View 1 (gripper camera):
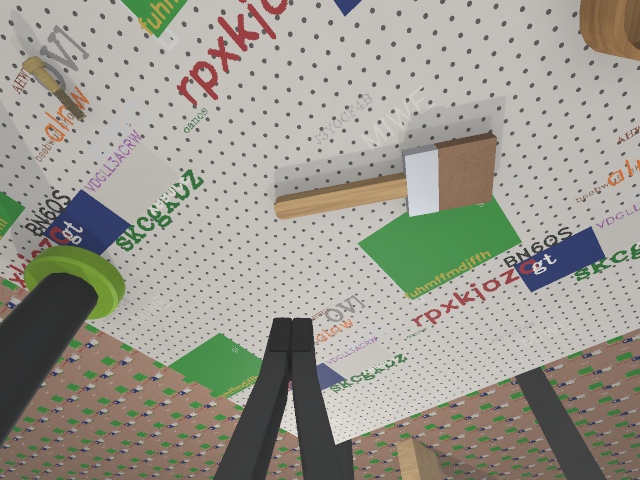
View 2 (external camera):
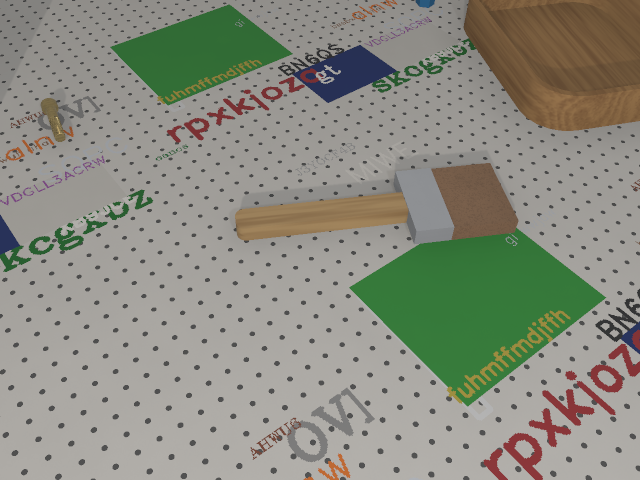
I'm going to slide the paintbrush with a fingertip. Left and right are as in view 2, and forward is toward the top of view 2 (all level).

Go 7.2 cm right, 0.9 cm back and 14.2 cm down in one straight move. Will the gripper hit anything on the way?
No.
